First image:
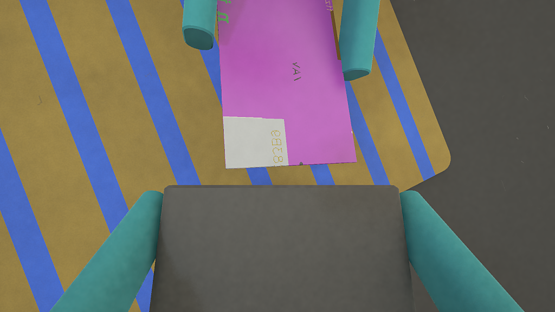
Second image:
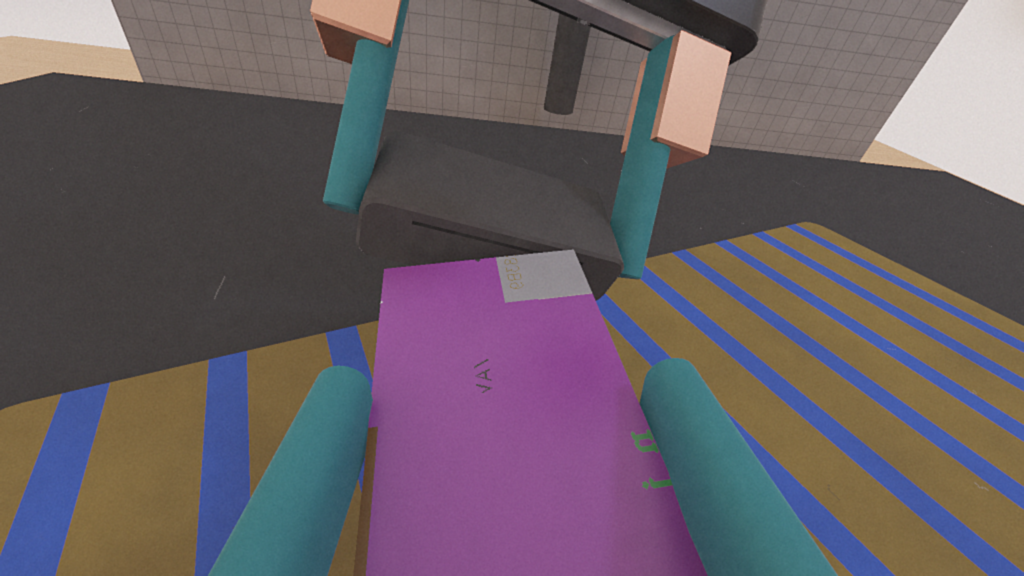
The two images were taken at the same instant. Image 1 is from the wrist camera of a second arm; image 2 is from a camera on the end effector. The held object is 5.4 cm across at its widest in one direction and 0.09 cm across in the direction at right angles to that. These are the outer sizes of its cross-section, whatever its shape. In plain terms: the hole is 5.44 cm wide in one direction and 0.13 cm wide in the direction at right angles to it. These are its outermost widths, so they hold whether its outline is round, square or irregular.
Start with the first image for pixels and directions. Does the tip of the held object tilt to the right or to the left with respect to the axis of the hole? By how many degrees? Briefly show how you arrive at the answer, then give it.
Tip at [298, 165]
50 mm back along its center line: [285, 45]
If it were straight, that would be at [295, 51]
The difference has a component of 9.8 px to the left
At about 2.38 px/mm, that's 9.8 / 2.38 = 4.1 mm
Its tail end leans asin(4.1 / 50) = 5° that way, so its tip points to the right
=> Right, 5°
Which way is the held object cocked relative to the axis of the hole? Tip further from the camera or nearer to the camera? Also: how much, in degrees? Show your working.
Tip at [298, 165]
50 mm back along its center line: [285, 45]
If it were straight, that would be at [295, 51]
The difference has a component of 7.6 px nearer to the camera
At about 1.69 px/mm, that's 7.6 / 1.69 = 4.5 mm
Its tail end leans asin(4.5 / 50) = 5° that way, so its tip points further from the camera
=> Further, 5°
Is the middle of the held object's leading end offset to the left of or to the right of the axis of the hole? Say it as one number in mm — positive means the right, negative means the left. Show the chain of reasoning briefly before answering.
Tip at [298, 165], hole at [281, 186]
Gap along the axis ≈ 7.8 mm
Pushed straight in, it lands at [299, 186]
Its miss has a component of 17.6 px to the right
Scale that way ≈ 2.76 px/mm
Offset = 17.6 / 2.76 = 6.4 mm
=> 6.4
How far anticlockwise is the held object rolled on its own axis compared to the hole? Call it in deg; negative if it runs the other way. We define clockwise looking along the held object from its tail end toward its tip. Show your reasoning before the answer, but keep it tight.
Across its tip, its midline runs from [229, 168] to [353, 162]
Matched to the hole, that would run from [230, 171] to [366, 159]
So it's rolled about 20° anticlockwise
=> 20
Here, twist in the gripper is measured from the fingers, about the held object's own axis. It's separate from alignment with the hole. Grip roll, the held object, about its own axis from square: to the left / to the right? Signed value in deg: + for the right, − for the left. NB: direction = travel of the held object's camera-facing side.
1
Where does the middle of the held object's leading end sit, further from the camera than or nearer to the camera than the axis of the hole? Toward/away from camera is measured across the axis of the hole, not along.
Further
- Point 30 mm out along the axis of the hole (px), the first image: [280, 110]
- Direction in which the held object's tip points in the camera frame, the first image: [0.09, 0.98, -0.16]
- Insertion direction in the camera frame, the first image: [0.00, 0.97, -0.25]
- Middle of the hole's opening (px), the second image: [502, 244]
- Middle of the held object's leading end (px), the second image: [481, 259]
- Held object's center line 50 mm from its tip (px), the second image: [507, 424]
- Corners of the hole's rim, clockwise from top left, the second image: [416, 221], [581, 262], [579, 264], [415, 225]
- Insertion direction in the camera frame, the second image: [-0.03, -0.73, 0.68]
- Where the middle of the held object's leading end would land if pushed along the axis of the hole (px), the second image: [481, 241]
